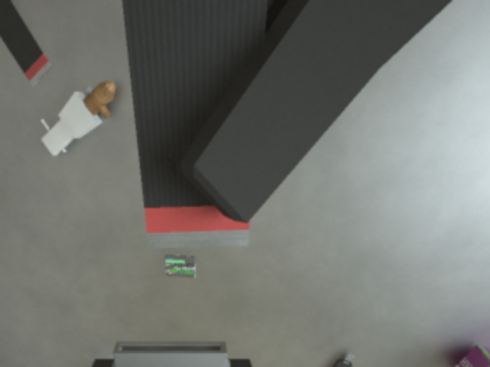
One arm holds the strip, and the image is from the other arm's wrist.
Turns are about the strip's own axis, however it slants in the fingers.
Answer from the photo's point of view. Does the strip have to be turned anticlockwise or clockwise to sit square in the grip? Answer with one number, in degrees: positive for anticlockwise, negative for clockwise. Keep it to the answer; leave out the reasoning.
24

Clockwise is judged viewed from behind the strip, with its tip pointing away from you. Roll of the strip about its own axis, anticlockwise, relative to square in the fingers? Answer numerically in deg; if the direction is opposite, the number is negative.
-24

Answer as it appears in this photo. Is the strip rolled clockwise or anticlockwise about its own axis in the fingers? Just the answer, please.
Clockwise

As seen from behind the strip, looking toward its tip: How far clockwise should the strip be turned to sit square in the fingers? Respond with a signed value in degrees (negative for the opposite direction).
-24
